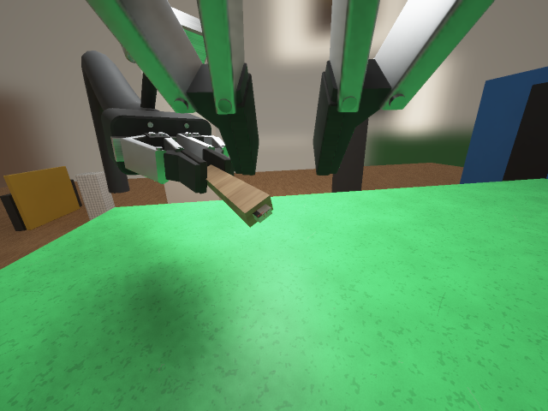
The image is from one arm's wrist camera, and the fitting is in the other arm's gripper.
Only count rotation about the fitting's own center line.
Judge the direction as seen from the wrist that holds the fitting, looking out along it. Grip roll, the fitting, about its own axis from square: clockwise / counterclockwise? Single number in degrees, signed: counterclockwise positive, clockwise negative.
-24.5
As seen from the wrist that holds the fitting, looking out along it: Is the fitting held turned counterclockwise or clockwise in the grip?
Clockwise
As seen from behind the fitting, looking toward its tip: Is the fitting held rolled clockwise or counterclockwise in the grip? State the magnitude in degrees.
Clockwise, 24.5°
